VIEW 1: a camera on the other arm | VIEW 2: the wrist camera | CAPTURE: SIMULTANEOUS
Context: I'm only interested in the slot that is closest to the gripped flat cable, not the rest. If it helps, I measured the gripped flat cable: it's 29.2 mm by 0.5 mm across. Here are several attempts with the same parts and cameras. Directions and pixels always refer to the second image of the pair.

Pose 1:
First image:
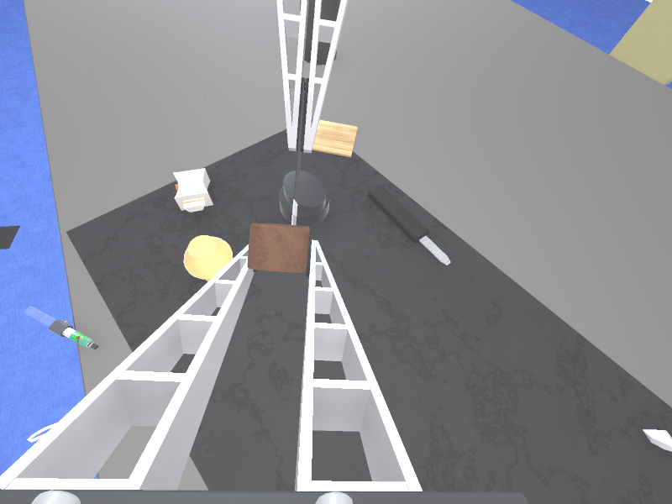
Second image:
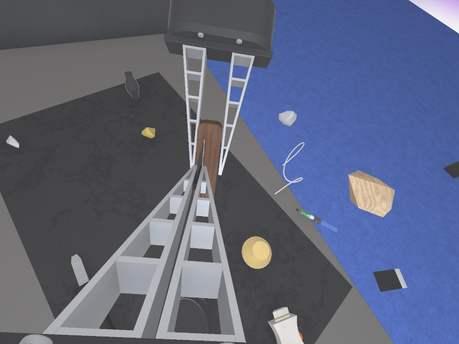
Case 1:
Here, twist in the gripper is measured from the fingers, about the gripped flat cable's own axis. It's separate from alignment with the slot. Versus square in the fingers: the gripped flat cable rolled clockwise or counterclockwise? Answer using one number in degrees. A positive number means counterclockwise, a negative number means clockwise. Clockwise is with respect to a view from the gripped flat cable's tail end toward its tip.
0
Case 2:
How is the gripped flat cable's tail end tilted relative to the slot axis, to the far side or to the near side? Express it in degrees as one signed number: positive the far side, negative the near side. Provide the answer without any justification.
0
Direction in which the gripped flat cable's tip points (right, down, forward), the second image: [-0.03, -0.43, 0.90]

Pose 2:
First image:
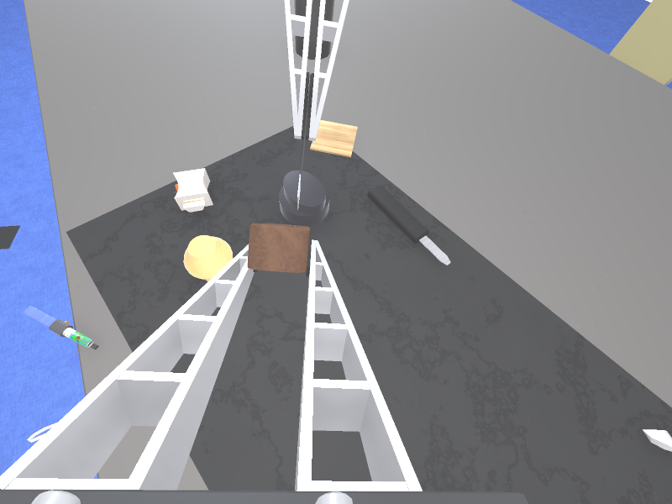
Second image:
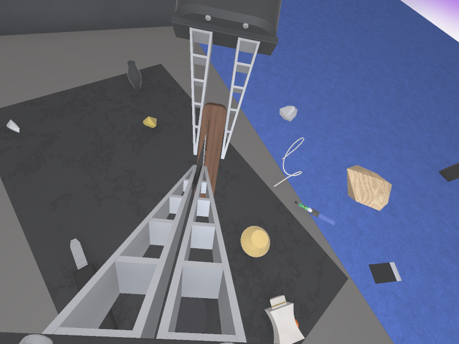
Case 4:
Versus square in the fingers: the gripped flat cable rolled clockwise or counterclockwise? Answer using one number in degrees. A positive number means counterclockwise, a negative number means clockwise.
0
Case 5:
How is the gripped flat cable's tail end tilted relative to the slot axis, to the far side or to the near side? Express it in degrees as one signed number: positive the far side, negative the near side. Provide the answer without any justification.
8
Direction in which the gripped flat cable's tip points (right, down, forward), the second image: [0.01, -0.55, 0.84]

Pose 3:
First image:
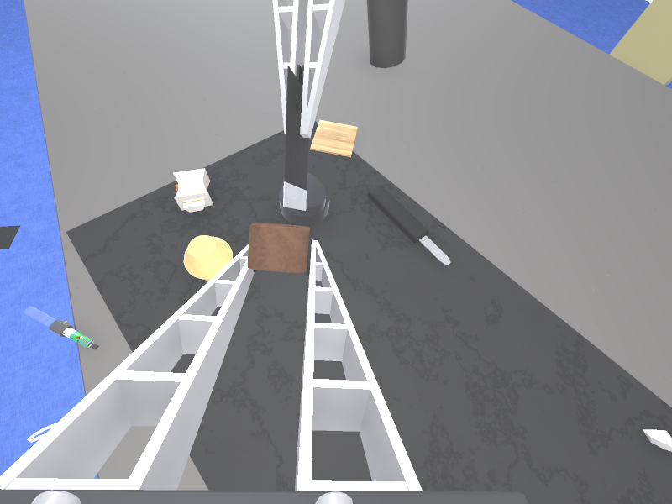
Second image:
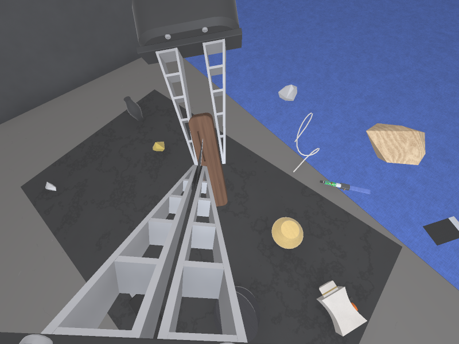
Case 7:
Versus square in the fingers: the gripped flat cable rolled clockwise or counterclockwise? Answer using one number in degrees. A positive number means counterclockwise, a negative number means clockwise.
0
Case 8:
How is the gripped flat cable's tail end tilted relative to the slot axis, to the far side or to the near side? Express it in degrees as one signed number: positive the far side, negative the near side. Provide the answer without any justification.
-1
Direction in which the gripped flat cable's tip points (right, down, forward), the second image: [-0.07, -0.42, 0.90]

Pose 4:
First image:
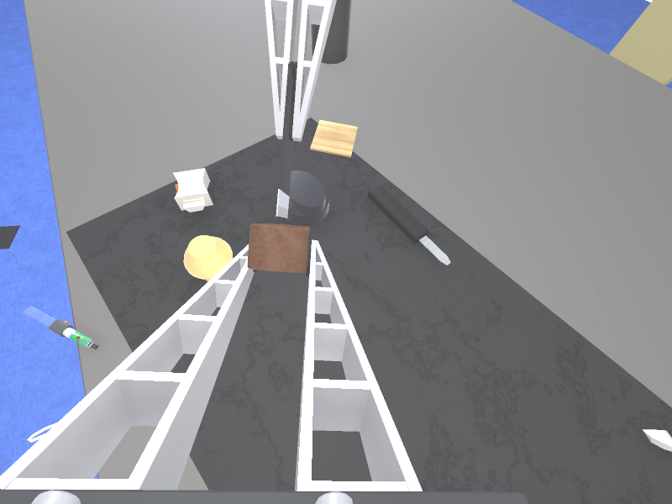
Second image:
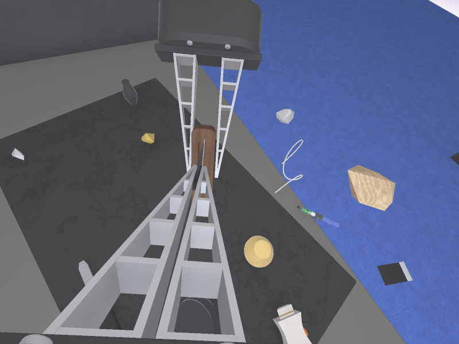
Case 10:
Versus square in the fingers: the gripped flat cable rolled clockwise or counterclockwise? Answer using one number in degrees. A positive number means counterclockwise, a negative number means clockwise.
0
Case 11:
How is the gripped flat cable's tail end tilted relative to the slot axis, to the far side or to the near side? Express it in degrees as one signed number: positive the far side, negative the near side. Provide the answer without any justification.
0
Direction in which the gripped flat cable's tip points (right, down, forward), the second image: [-0.03, -0.43, 0.90]
